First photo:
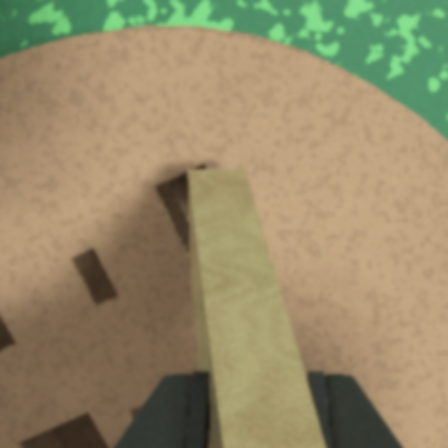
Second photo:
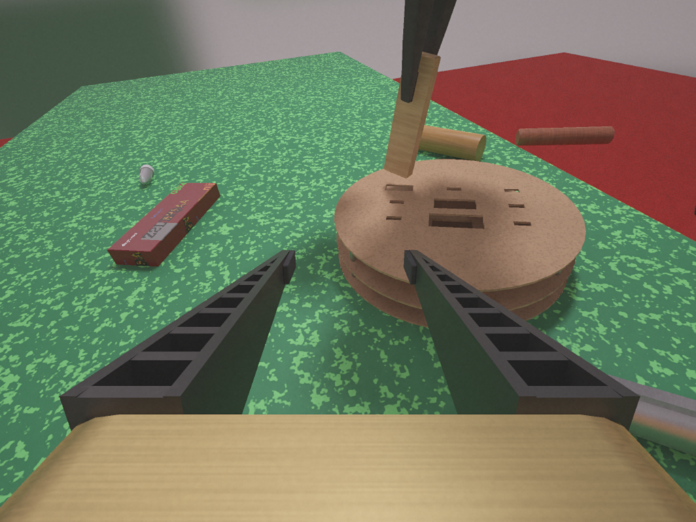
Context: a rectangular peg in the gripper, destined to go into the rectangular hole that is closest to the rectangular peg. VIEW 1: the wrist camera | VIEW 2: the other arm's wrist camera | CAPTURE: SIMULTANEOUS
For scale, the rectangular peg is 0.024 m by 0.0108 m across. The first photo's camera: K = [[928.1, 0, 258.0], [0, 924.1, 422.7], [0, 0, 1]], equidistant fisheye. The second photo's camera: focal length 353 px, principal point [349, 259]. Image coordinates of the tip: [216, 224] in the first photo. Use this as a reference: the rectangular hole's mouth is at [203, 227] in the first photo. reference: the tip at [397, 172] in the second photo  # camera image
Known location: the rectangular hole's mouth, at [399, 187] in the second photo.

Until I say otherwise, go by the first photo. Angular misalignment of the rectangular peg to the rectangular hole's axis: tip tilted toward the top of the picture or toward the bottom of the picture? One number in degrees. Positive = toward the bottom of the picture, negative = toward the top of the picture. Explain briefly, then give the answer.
Tip at [216, 224]
50 mm back along its center line: [240, 354]
If it were straight, that would be at [211, 304]
The difference has a component of 52.5 px toward the bottom of the picture
At about 6.41 px/mm, that's 52.5 / 6.41 = 8.2 mm
Its tail end leans asin(8.2 / 50) = 9° that way, so its tip points toward the top of the picture
So: -9

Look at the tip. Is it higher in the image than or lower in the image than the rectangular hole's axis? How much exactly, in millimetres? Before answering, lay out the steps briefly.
Tip at [216, 224], rectangular hole at [203, 227]
Gap along the axis ≈ 12.8 mm
Pushed straight in, it lands at [217, 210]
Its miss has a component of 16.5 px toward the top of the picture
Scale that way ≈ 4.62 px/mm
Offset = 16.5 / 4.62 = 3.6 mm
So: higher, 3.6 mm

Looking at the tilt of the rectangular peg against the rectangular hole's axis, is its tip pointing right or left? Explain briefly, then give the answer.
Tip at [216, 224]
50 mm back along its center line: [240, 354]
If it were straight, that would be at [211, 304]
The difference has a component of 28.4 px right
At about 6.85 px/mm, that's 28.4 / 6.85 = 4.1 mm
Its tail end leans asin(4.1 / 50) = 5° that way, so its tip points left
So: left

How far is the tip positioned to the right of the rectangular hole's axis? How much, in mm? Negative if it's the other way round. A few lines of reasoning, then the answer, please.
Tip at [216, 224], rectangular hole at [203, 227]
Gap along the axis ≈ 12.8 mm
Pushed straight in, it lands at [217, 210]
Its miss has a component of 14.1 px right
Scale that way ≈ 4.8 px/mm
Offset = 14.1 / 4.8 = 2.9 mm
So: 2.9

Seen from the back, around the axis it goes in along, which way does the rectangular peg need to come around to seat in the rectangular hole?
Counterclockwise

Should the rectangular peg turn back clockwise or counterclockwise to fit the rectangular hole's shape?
counterclockwise
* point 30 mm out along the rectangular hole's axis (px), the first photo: [199, 266]
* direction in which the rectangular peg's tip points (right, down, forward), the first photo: [-0.11, -0.57, 0.81]
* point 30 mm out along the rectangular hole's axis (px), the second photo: [399, 156]
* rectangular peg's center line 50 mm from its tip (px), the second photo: [409, 116]
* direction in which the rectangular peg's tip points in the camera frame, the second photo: [-0.11, 0.75, 0.65]
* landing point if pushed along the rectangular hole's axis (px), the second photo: [397, 185]

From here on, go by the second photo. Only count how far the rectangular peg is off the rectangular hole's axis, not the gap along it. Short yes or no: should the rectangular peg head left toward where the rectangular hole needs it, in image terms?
No
